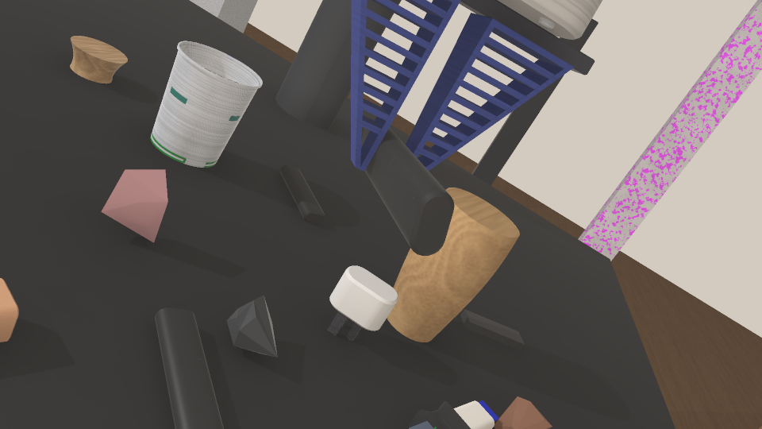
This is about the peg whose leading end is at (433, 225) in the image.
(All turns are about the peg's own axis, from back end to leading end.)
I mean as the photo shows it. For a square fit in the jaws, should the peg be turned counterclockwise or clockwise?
clockwise
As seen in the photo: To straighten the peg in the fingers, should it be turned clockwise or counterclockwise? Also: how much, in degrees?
clockwise, 15°
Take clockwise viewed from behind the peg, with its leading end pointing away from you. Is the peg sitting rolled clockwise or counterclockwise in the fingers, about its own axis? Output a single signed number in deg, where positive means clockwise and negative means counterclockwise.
15
